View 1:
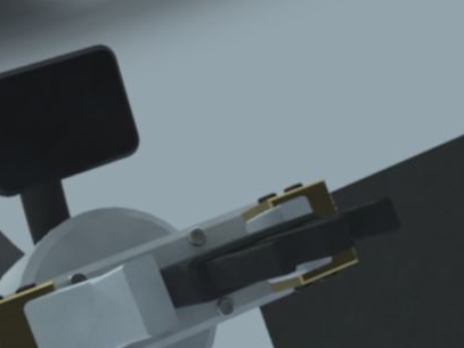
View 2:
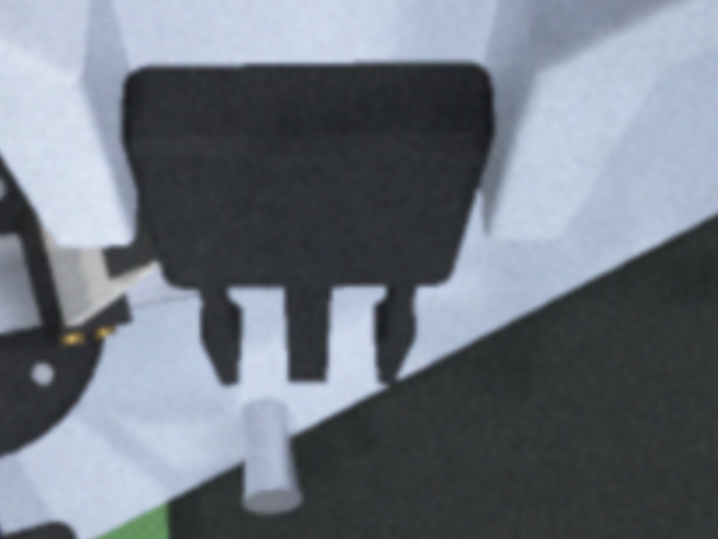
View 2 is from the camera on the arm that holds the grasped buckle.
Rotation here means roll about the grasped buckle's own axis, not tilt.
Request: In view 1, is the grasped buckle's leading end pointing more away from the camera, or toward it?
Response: Toward
